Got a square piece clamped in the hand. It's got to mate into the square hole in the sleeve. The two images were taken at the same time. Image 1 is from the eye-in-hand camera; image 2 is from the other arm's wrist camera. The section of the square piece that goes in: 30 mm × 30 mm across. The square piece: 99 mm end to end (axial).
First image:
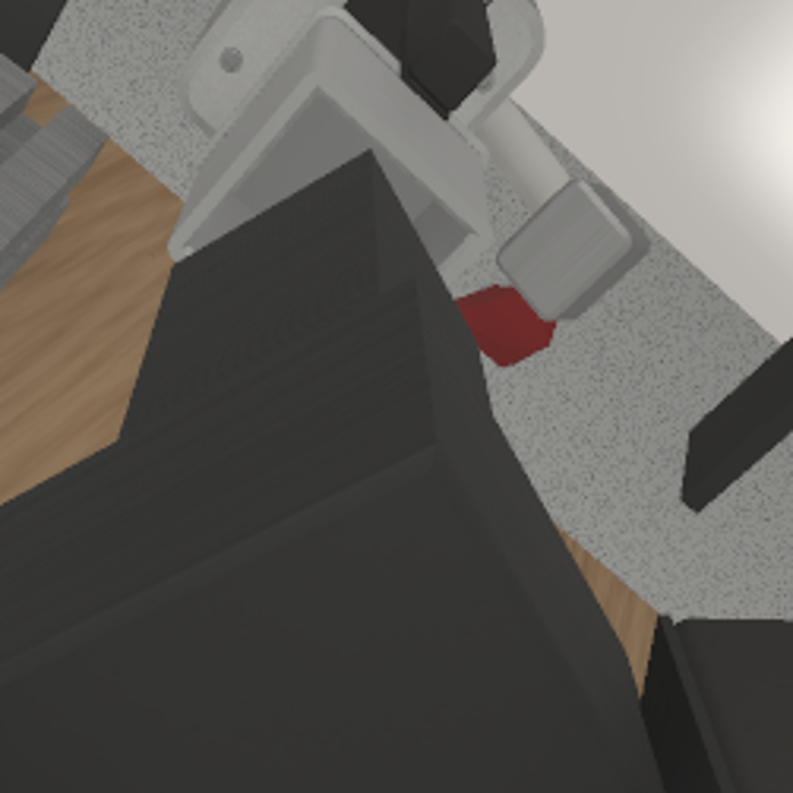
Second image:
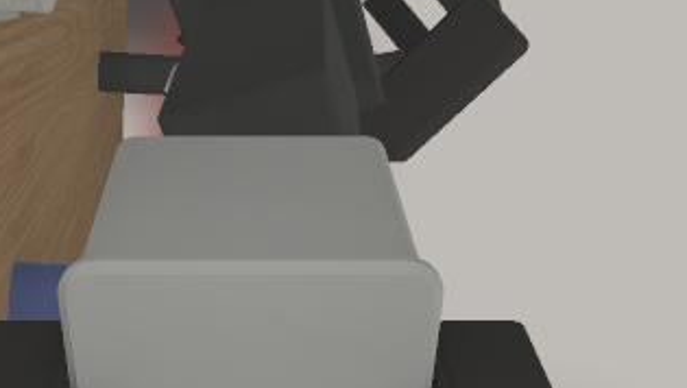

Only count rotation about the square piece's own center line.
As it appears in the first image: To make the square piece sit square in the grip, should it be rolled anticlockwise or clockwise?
Clockwise

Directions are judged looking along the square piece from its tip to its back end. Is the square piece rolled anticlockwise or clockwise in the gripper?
Clockwise
